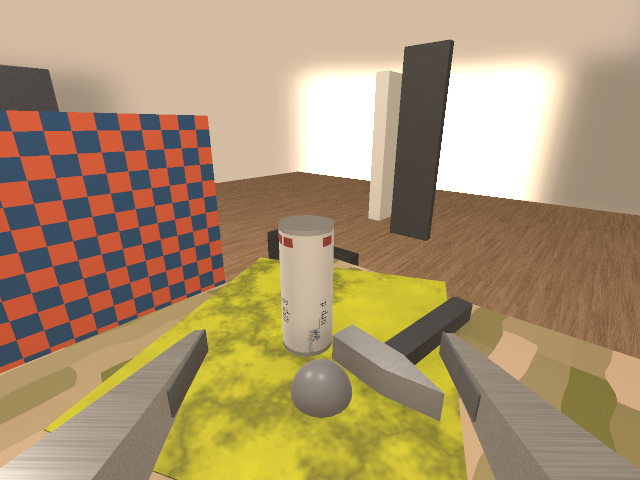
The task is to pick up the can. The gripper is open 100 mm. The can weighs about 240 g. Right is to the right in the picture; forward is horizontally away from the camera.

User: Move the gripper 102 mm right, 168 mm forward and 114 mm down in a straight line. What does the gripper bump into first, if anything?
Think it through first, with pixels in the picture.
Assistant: Path of the gripper's tip: (323, 341) to (418, 330)
Height above the table: 134 mm to 20 mm
After 197 mm, a finger hits the hammer at (362, 355).
Answer: The hammer
